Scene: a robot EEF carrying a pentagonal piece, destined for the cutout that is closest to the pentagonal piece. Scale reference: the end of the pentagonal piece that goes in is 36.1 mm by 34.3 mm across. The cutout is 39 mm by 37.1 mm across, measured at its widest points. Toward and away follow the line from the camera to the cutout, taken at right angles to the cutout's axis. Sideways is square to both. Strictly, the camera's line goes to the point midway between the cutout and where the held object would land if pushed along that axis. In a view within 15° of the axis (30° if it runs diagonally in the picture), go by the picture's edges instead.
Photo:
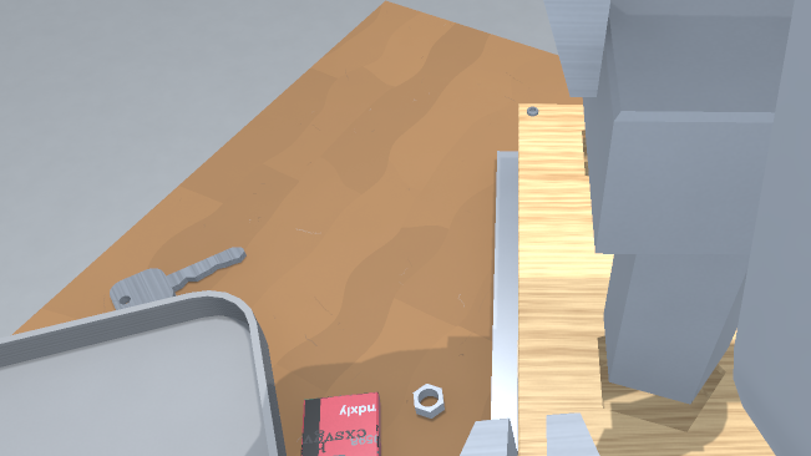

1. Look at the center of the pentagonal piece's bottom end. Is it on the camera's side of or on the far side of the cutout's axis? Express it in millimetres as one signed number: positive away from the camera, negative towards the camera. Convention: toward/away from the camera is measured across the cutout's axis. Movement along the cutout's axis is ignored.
0.5

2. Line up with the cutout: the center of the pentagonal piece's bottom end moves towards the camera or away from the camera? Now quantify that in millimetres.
towards, 0.5 mm

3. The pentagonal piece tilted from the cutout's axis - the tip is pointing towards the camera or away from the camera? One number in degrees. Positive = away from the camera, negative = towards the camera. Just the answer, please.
0

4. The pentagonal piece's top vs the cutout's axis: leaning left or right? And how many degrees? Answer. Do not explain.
0°

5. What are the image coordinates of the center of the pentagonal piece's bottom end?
[660, 347]

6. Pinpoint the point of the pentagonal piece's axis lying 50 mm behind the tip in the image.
[699, 222]

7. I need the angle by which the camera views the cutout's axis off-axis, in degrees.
33°

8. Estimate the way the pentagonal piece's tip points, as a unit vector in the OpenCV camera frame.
[-0.02, 0.56, 0.83]

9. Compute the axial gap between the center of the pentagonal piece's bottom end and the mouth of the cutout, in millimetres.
11.7 mm

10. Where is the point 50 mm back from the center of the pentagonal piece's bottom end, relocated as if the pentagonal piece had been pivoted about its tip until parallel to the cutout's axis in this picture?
[699, 223]

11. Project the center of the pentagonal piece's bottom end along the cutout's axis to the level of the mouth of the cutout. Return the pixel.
[654, 369]
